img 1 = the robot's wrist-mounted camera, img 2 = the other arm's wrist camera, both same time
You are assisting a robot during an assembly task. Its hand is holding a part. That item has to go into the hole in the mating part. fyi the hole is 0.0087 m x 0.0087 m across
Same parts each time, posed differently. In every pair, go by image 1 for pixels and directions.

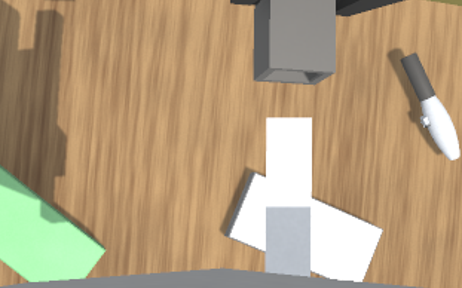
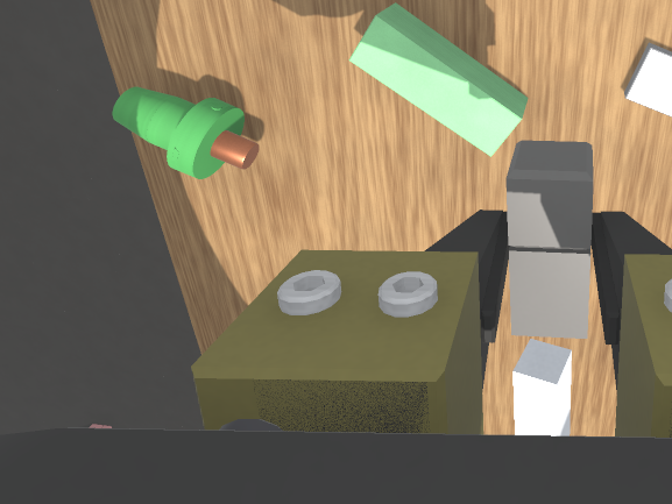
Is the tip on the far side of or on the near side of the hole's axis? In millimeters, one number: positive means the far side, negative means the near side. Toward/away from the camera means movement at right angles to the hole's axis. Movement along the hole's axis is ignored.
-2.9
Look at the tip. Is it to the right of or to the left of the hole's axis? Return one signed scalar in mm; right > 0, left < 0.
-0.6
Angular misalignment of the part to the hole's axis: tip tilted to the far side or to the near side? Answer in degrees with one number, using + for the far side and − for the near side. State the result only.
0
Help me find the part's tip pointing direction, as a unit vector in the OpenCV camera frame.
[0.01, -1.00, 0.00]

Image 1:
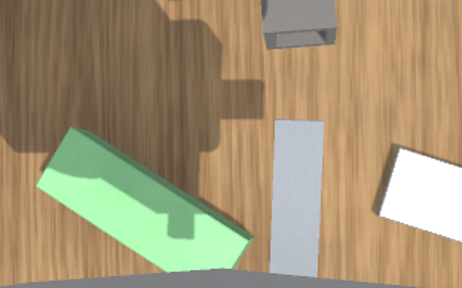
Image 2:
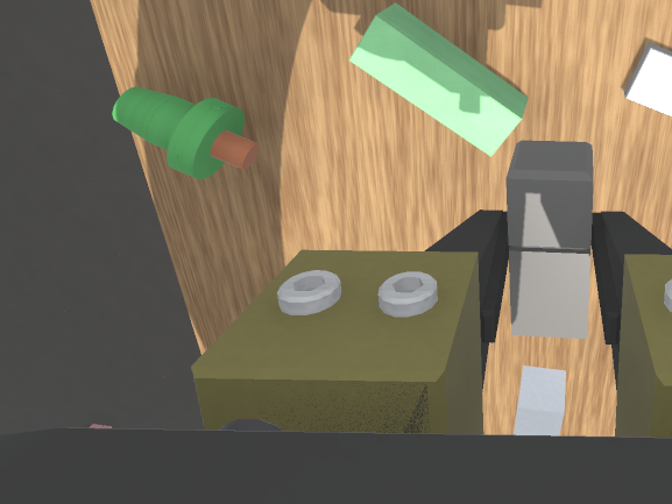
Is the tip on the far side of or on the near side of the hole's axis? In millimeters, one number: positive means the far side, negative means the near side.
-3.3
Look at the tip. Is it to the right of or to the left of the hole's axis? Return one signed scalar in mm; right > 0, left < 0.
-1.3
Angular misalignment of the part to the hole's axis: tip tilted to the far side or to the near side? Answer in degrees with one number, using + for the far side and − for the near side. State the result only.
-10
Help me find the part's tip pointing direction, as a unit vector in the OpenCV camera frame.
[0.04, -0.98, -0.18]

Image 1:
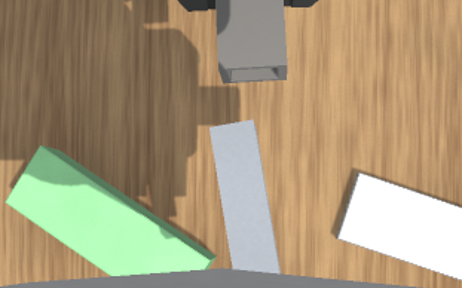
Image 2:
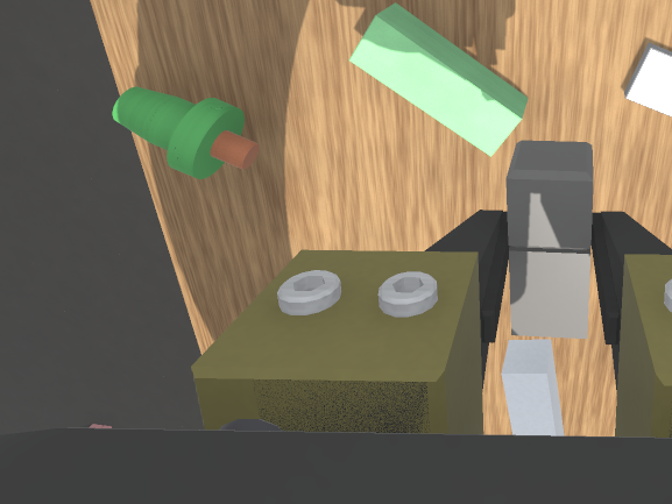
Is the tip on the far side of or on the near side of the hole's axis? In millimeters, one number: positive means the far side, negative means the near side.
-0.7
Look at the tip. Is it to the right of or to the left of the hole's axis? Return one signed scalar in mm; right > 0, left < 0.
-4.4
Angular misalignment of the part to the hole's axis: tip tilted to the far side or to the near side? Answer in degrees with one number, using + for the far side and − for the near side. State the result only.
2
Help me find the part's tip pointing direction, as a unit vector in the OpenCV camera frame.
[-0.17, -0.99, 0.03]

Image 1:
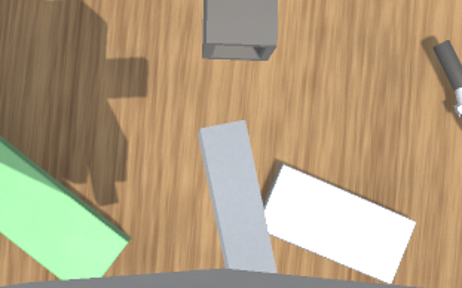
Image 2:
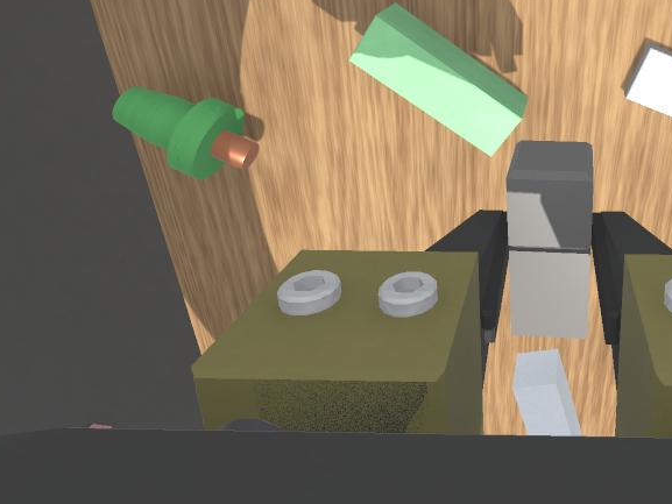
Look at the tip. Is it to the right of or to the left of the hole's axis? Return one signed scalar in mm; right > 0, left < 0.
-2.9
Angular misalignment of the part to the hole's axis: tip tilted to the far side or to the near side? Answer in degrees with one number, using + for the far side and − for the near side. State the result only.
-2
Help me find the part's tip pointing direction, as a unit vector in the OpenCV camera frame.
[-0.20, -0.98, -0.05]

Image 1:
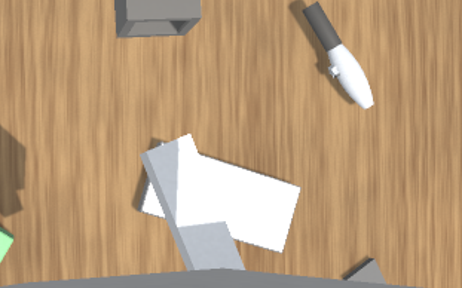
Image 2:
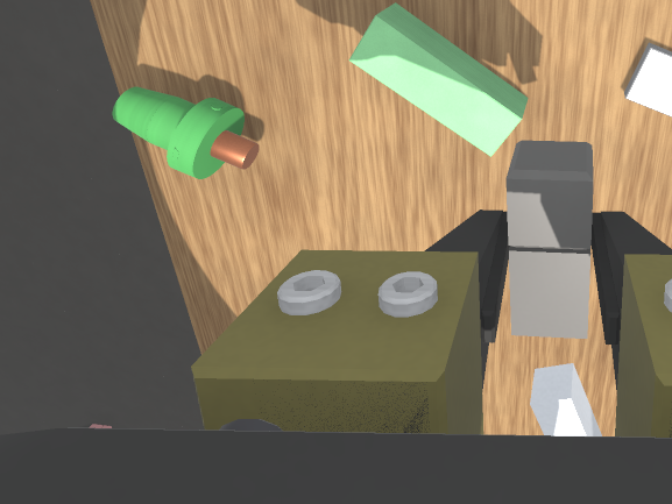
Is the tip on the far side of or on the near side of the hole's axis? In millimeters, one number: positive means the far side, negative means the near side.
2.4
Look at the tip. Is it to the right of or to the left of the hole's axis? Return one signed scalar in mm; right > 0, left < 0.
-0.5
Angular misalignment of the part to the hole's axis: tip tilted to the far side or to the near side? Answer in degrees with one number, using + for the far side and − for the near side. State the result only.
-5
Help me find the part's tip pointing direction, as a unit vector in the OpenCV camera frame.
[-0.36, -0.92, -0.17]
